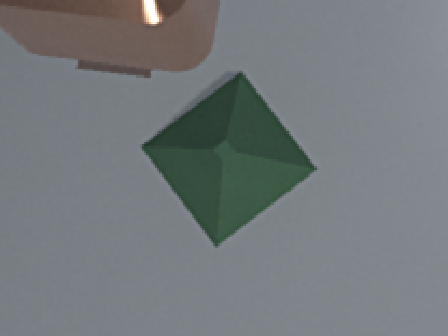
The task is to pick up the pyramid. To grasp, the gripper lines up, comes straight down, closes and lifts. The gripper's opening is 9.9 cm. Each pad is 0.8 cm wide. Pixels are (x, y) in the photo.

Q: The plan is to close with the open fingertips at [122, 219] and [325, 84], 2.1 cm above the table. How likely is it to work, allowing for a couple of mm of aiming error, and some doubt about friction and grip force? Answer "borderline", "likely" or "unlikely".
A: unlikely
